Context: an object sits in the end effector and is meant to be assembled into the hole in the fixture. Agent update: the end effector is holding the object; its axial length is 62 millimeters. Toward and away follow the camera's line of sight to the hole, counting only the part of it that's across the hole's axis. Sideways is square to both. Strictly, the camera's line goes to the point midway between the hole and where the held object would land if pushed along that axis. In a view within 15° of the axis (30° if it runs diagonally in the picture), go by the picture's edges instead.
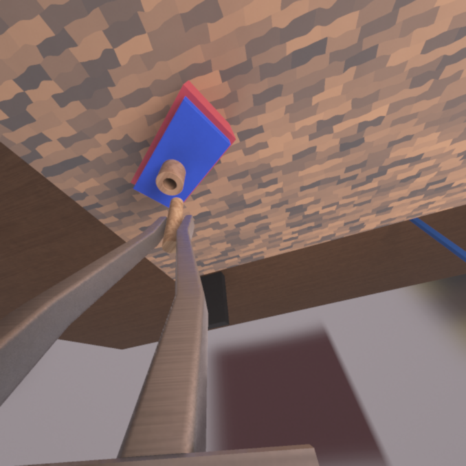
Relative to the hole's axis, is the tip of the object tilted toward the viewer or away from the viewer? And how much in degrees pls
6 deg away

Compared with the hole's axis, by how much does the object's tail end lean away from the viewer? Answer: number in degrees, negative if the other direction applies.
-6

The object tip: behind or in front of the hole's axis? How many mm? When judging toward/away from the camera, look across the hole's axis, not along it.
10.1 mm behind

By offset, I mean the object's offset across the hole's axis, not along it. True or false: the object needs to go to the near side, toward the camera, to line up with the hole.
True

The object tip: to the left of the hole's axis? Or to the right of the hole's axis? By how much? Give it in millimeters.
10.7 mm right

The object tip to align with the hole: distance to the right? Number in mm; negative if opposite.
-10.7

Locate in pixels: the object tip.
(176, 203)

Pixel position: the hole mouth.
(169, 184)

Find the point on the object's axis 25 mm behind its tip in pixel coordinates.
(175, 217)

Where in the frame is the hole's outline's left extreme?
(162, 182)

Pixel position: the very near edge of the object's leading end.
(178, 197)

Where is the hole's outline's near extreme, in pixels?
(171, 178)

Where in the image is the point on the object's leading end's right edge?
(183, 204)

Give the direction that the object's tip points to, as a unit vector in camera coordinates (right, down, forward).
[-0.19, -0.65, 0.74]

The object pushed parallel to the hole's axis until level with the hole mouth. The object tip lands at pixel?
(178, 195)

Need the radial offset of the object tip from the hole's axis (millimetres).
14.7
